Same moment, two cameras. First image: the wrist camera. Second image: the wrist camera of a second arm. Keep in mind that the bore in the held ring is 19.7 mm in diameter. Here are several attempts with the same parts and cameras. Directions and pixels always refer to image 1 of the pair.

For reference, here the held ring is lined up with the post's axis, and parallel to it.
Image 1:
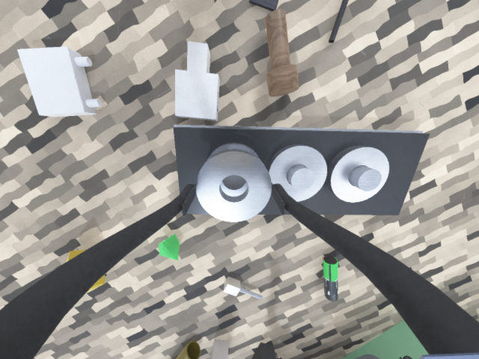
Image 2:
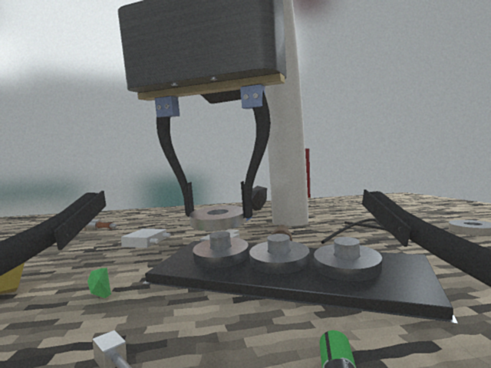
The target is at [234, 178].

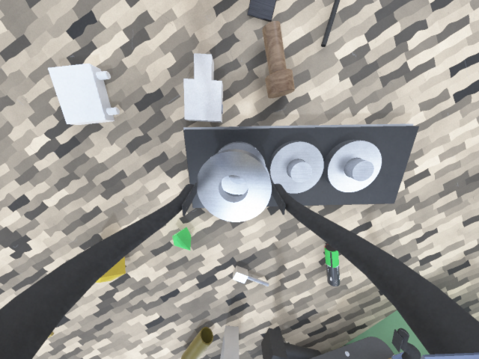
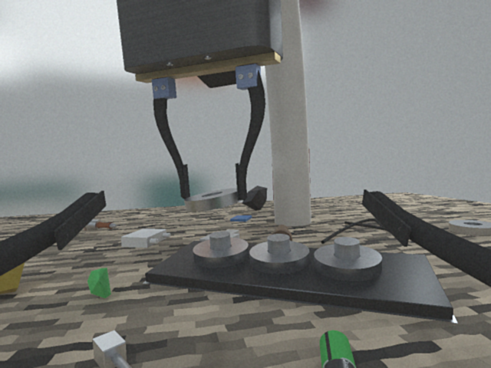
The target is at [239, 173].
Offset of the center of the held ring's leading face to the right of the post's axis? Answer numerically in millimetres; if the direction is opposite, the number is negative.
-3.4

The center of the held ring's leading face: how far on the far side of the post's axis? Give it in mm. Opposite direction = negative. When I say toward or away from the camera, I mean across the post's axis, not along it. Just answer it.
-1.0
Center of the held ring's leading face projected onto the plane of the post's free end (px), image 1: [235, 172]

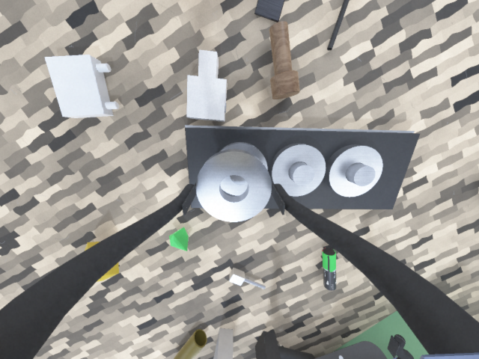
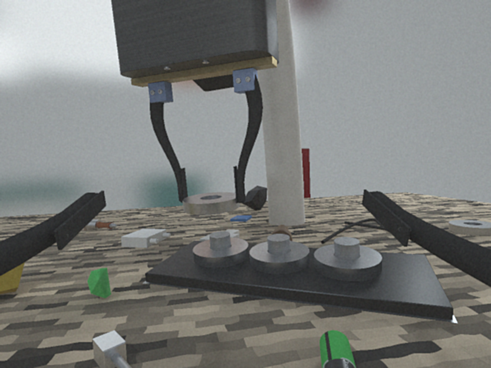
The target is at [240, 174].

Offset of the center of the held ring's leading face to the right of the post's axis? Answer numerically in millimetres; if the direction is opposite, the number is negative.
-5.7

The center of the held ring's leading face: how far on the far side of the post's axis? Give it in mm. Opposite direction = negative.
-1.2
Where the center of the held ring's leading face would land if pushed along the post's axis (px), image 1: [234, 173]

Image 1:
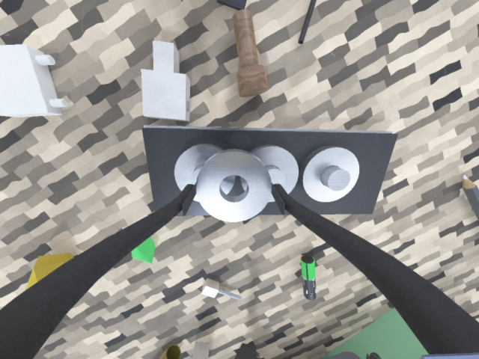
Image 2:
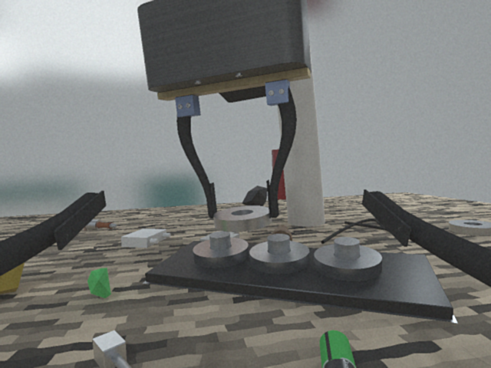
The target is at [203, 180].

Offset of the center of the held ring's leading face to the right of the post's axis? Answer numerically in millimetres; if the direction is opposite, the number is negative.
22.9

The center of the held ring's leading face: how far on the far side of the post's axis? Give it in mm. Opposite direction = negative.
-5.1
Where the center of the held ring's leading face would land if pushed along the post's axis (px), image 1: [233, 178]
